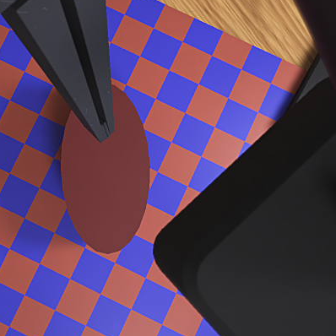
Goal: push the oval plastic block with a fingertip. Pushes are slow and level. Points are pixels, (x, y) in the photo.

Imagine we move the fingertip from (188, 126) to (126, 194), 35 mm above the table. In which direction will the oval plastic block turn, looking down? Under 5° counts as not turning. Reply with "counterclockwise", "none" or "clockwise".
clockwise
